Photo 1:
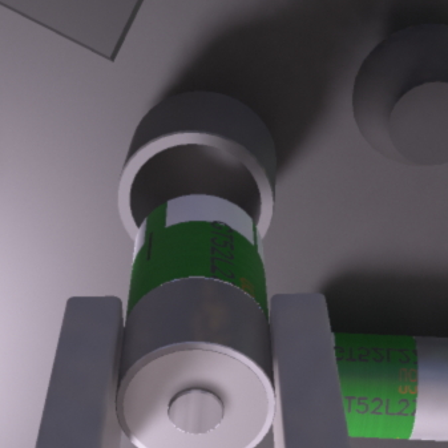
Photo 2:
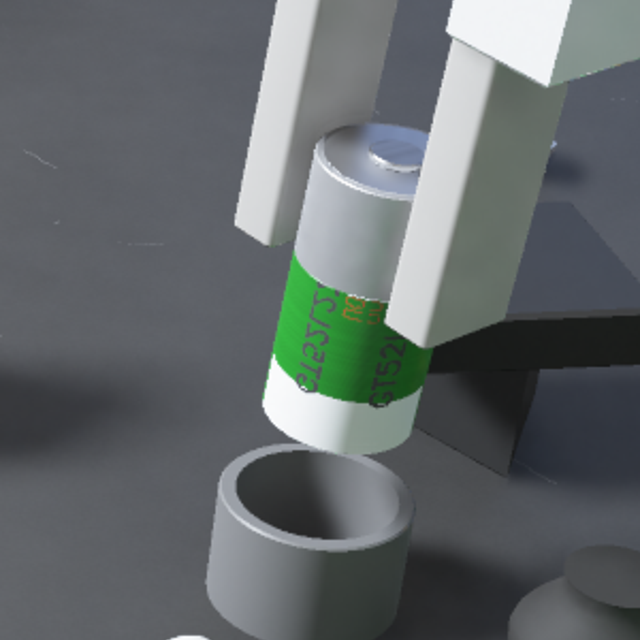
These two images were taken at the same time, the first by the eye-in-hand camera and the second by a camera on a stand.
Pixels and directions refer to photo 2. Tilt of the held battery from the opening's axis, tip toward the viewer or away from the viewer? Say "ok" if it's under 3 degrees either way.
ok
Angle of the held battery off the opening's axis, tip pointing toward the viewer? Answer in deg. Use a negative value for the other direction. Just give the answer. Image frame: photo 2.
-2.3
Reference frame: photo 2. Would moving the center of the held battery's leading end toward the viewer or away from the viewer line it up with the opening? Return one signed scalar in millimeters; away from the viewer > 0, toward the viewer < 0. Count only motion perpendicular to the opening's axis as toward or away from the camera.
2.0
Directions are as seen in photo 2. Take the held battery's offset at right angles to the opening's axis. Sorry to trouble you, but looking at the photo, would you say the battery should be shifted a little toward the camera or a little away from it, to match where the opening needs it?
away
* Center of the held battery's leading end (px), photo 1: (198, 250)
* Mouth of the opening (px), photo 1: (195, 204)
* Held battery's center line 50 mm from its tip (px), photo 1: (195, 408)
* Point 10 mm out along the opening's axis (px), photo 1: (191, 226)
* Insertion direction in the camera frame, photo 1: [0.04, -0.54, 0.84]
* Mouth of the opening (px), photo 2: (316, 493)
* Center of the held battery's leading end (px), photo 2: (337, 412)
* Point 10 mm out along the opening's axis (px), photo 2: (324, 446)
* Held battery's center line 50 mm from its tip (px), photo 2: (396, 159)
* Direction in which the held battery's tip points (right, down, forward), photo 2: [-0.06, 0.82, 0.57]
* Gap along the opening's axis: 18.4 mm
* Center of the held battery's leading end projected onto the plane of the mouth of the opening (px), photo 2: (323, 500)
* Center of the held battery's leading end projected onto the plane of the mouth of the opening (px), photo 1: (205, 207)
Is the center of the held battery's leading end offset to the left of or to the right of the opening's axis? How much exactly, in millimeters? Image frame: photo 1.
Right, 2.3 mm
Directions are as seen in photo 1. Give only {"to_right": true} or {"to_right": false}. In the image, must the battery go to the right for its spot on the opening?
{"to_right": false}
